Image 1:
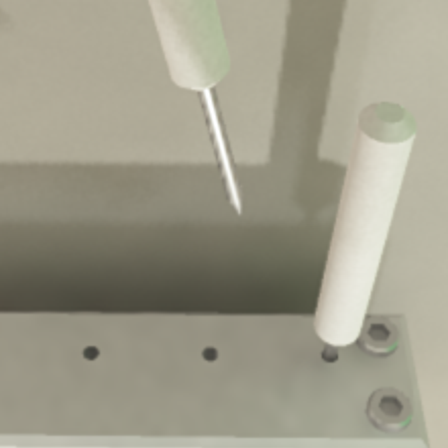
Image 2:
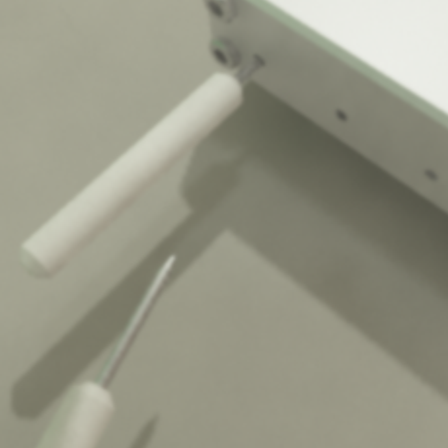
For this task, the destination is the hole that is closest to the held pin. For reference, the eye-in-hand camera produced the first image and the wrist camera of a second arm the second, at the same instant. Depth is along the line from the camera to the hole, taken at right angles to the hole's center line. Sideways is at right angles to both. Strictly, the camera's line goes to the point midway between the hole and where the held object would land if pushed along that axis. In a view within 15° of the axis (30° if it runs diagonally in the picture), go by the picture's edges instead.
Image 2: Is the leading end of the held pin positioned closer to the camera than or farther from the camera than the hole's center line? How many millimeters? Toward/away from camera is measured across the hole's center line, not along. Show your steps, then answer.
Image 2: tip at (174, 255), hole at (341, 115)
Image 1: tip at (239, 213), hole at (210, 354)
Let g be the gap along the axis, d the offset away from image 2's camera, and s the offset downward in image 2
s ≈ -2.8 mm
In image 2 it looks 32.1 mm out along the axis: 0.88 g + 0.48 d + 0.01 s = 32.1
In image 1 it looks 17.6 mm out along the axis: 0.53 g + 0.82 d + 0.24 s = 17.6
Solving: g = 37.6 mm, d = -2.0 mm
Answer: closer, 2.0 mm

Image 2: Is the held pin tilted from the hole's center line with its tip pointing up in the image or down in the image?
up

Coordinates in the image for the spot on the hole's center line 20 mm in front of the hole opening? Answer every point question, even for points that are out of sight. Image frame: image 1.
(216, 277)

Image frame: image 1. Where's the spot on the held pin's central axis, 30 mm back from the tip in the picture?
(187, 19)

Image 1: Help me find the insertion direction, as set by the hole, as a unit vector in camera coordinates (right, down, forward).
[0.01, 0.67, 0.75]

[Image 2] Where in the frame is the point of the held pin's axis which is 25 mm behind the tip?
(86, 410)

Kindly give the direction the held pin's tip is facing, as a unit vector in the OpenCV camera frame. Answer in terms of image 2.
[0.45, -0.81, 0.38]

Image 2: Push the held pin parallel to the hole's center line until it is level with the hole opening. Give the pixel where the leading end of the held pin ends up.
(333, 99)

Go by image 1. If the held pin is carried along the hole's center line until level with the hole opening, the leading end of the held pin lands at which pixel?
(223, 370)
